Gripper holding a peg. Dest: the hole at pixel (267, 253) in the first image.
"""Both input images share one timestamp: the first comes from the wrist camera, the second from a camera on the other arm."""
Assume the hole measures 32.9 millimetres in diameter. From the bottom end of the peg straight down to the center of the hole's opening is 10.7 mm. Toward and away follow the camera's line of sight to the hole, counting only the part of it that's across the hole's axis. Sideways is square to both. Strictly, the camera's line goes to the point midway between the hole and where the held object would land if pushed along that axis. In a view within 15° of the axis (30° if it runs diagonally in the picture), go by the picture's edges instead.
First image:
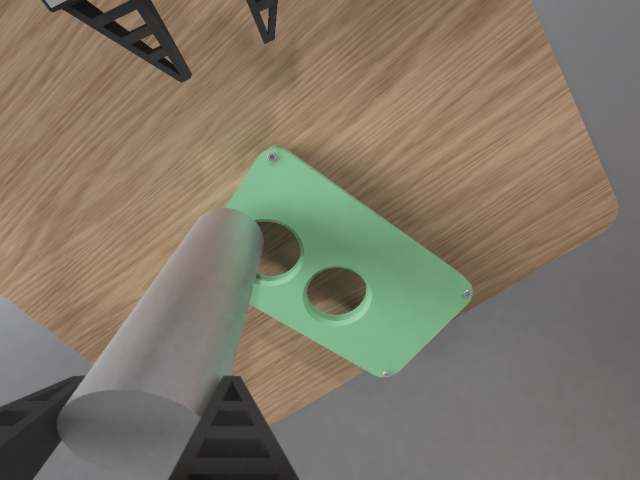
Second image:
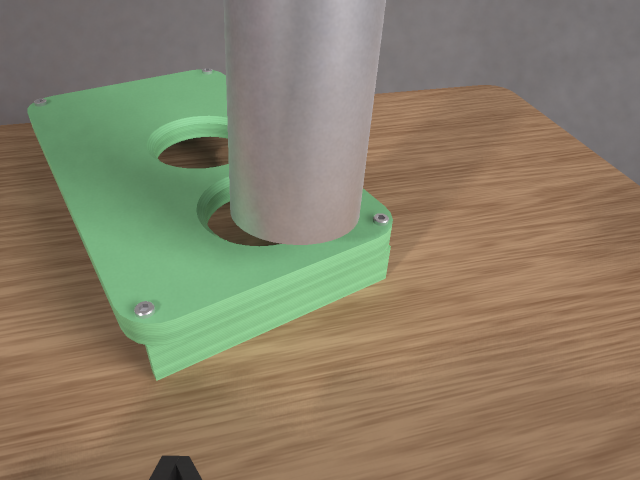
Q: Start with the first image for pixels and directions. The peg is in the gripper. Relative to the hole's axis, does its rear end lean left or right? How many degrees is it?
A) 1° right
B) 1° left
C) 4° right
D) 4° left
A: C
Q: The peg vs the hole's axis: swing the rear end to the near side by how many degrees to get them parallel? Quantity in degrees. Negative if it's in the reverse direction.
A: 6
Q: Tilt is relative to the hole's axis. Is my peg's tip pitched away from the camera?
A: No.
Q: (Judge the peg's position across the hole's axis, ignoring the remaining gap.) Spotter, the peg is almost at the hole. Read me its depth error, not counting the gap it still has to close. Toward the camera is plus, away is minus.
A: +2.9 mm
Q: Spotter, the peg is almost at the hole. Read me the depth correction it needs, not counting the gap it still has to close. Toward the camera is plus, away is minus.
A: -2.9 mm
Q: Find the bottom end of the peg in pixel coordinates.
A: (228, 240)
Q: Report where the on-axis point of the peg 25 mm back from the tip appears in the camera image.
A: (214, 271)
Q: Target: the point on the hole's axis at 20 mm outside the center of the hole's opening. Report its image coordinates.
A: (261, 272)
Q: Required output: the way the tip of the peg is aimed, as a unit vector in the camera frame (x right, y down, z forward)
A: [-0.03, -0.48, 0.88]
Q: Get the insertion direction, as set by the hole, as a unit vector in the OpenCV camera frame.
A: [-0.01, -0.37, 0.93]
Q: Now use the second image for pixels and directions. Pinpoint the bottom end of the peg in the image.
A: (295, 209)
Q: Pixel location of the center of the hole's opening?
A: (262, 204)
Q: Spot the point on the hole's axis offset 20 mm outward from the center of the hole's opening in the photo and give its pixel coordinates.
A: (259, 142)
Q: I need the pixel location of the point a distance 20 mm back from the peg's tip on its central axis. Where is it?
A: (298, 133)
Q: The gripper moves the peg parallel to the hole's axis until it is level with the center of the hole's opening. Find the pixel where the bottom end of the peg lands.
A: (295, 242)
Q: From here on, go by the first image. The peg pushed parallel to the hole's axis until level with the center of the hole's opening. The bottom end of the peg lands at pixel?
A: (234, 232)
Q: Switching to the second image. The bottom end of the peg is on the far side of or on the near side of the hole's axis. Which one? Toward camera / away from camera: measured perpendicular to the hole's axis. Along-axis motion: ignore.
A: Near side
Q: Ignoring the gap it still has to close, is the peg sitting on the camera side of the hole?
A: Yes
